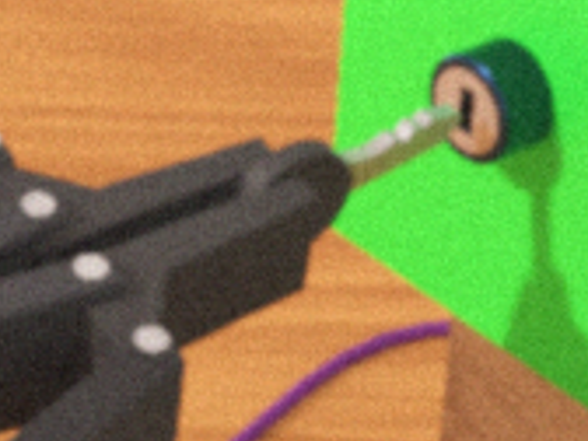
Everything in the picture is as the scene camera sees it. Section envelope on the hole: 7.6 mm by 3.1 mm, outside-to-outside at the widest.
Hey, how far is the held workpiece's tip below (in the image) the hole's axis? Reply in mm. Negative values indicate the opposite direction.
-0.4
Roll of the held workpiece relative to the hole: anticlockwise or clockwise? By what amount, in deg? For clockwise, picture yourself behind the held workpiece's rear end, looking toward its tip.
Can't tell exactly from this view: somewhere between 25° clockwise and 3° anticlockwise. I'd look again from closer, or from another side.
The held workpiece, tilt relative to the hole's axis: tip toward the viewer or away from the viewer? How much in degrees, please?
13° toward
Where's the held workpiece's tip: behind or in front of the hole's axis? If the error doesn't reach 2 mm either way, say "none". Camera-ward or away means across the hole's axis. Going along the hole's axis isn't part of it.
in front
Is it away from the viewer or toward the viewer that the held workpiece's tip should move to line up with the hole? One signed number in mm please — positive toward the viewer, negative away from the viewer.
-3.7
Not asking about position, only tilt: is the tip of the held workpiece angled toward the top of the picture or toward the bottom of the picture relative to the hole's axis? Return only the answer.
up
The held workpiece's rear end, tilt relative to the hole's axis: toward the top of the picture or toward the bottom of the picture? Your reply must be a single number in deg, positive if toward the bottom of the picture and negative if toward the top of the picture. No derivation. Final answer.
+6
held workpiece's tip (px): (453, 112)
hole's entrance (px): (466, 110)
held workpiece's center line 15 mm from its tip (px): (368, 158)
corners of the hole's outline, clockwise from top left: (461, 84), (475, 93), (471, 137), (457, 128)
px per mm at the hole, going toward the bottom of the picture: 6.8
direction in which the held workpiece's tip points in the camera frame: [0.86, -0.43, 0.27]
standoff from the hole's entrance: 5.0 mm
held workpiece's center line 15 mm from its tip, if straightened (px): (375, 144)
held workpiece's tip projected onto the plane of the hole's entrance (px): (479, 102)
